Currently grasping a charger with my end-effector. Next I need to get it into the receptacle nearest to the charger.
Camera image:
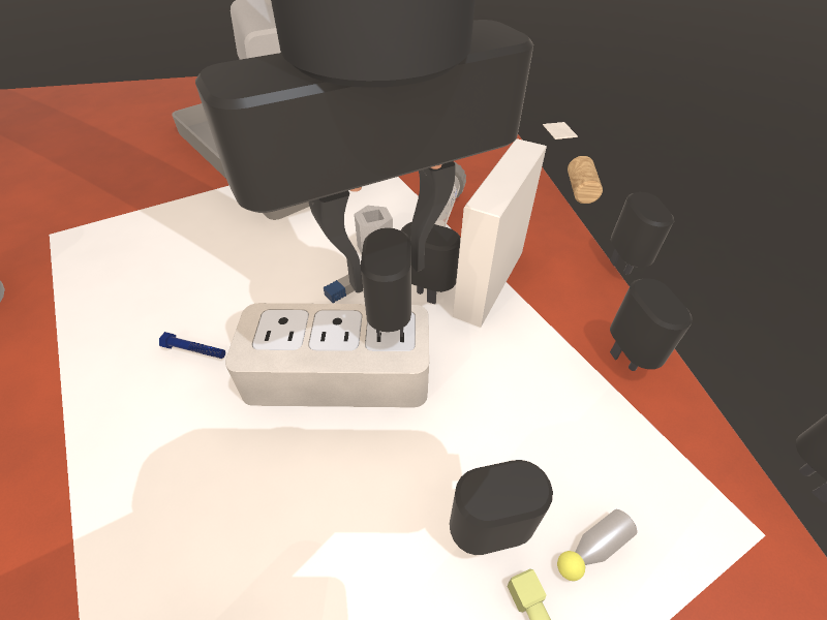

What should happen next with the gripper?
It's lined up and straight, so guide it straight in.
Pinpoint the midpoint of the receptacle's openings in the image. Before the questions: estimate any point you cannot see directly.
(390, 330)
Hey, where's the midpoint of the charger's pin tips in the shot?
(390, 325)
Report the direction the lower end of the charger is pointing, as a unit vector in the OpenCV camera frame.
[0.00, 0.68, 0.73]
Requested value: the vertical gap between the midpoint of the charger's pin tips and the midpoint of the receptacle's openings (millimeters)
4
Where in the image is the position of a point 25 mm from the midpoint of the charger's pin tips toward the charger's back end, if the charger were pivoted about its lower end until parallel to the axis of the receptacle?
(389, 293)
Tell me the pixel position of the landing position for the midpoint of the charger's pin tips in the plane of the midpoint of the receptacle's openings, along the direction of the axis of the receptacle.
(390, 330)
